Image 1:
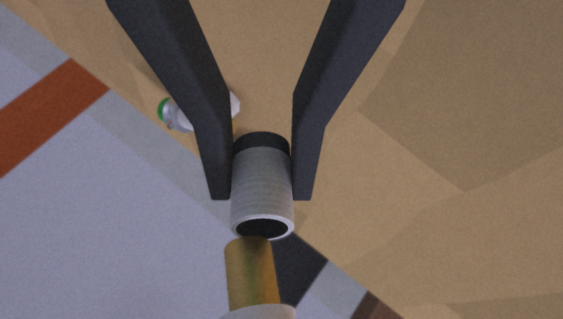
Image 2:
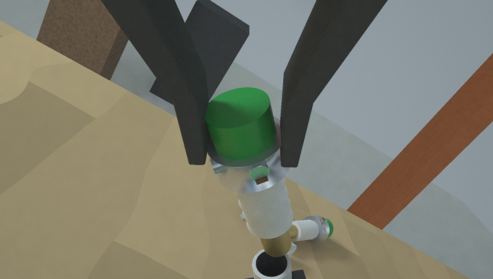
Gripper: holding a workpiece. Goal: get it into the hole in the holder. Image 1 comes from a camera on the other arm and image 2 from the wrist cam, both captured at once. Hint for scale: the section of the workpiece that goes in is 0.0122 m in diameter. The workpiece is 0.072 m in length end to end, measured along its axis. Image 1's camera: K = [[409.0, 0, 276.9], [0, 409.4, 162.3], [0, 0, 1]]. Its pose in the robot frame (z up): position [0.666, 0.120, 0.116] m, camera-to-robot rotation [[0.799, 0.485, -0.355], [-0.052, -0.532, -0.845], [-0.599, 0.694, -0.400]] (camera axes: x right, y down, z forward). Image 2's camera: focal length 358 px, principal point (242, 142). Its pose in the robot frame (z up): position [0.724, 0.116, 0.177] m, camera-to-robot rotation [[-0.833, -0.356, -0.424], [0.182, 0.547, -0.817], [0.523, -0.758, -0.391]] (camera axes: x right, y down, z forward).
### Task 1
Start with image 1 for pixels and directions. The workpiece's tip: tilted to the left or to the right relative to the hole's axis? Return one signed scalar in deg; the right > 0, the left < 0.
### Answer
-7.4

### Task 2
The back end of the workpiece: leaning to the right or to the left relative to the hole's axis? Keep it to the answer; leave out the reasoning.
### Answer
right

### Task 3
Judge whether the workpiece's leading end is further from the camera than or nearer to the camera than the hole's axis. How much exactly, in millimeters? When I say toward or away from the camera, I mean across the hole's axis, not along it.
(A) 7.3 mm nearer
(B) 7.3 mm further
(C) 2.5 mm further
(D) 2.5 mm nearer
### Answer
B

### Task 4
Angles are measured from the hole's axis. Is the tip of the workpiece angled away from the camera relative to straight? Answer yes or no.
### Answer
yes

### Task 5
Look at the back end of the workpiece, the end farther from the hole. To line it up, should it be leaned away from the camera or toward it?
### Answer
Away

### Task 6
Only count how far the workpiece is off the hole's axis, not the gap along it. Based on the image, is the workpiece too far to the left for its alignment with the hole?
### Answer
Yes

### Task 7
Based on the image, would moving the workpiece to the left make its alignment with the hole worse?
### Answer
Yes
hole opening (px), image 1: (262, 229)
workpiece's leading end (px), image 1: (247, 246)
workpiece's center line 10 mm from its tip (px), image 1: (252, 283)
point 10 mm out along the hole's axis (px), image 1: (262, 269)
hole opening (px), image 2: (271, 262)
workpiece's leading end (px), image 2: (277, 244)
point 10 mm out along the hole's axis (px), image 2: (269, 246)
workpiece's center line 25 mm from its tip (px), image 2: (266, 207)
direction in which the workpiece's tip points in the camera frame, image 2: [0.23, 0.74, 0.63]
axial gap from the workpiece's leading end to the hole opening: 1.5 mm
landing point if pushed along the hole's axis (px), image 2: (277, 247)
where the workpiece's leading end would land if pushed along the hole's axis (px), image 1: (247, 240)
